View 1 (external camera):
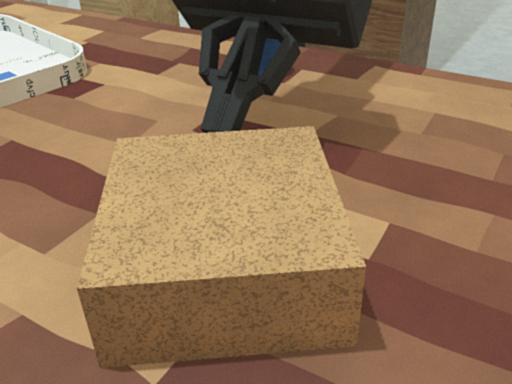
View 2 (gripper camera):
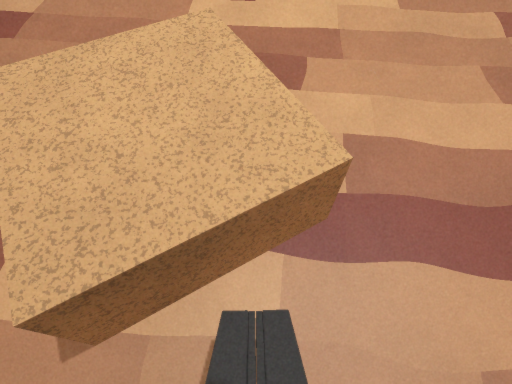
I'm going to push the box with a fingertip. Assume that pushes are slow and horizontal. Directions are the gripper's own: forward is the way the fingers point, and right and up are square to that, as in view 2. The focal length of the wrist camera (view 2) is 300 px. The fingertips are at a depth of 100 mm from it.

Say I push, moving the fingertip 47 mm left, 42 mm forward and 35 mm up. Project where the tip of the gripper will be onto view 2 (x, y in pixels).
[144, 191]

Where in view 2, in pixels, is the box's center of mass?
[162, 148]

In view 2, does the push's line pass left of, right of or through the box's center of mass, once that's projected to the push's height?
Left of it

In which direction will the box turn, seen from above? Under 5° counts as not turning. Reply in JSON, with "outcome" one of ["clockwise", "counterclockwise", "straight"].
{"outcome": "clockwise"}

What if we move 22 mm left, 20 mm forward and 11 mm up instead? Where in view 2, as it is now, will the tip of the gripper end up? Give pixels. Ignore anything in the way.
[198, 265]

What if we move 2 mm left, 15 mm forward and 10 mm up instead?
[250, 274]

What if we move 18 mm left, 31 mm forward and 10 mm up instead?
[212, 254]

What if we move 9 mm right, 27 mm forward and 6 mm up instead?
[276, 267]

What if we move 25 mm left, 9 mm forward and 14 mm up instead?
[184, 275]
